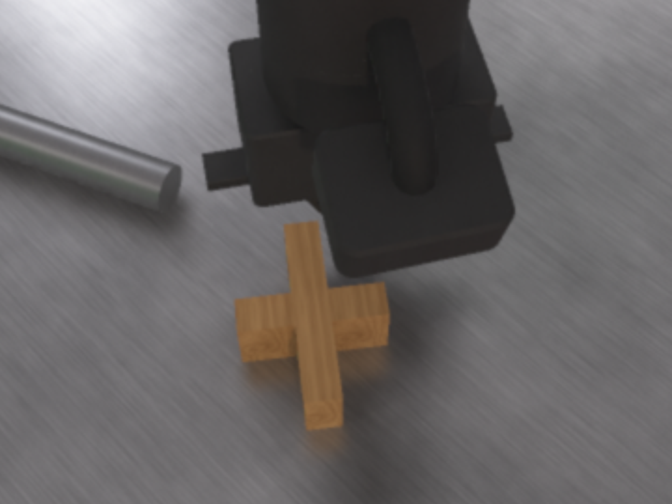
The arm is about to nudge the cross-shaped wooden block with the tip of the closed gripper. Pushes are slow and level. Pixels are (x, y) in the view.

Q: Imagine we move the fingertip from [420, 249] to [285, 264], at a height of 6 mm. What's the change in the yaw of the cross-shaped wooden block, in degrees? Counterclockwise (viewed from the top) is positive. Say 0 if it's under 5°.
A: 36
